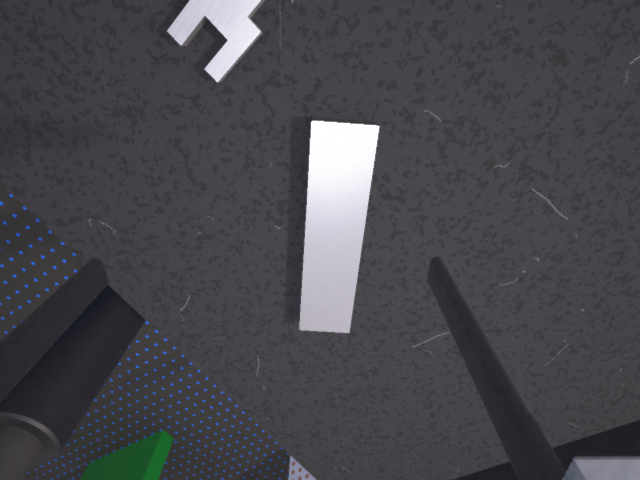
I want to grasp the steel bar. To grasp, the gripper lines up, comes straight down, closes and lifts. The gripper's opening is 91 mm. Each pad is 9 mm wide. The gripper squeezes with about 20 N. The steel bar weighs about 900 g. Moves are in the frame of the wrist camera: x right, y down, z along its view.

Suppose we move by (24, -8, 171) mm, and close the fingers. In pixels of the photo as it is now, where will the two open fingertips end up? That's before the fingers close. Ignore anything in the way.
(271, 240) and (392, 240)

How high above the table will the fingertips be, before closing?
17 mm

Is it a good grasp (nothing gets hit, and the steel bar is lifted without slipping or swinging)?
No

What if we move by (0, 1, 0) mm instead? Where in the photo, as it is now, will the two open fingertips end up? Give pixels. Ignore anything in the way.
(107, 275) and (427, 273)

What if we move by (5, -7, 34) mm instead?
(174, 244) and (414, 243)

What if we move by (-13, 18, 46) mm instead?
(141, 304) and (363, 303)
